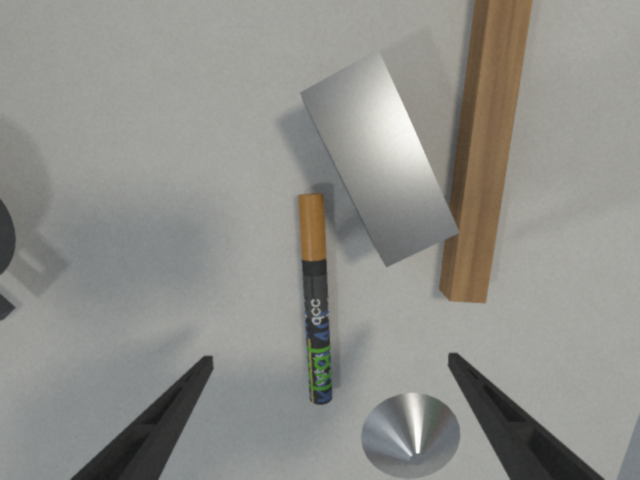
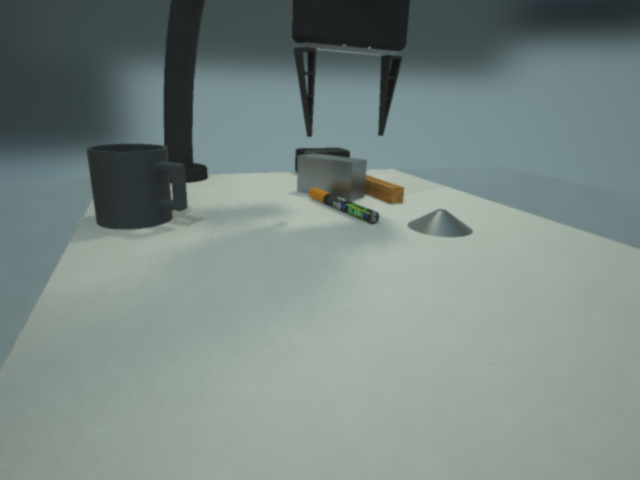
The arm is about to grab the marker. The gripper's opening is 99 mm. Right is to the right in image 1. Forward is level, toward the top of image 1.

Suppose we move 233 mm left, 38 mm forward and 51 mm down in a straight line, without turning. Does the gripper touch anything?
Yes.
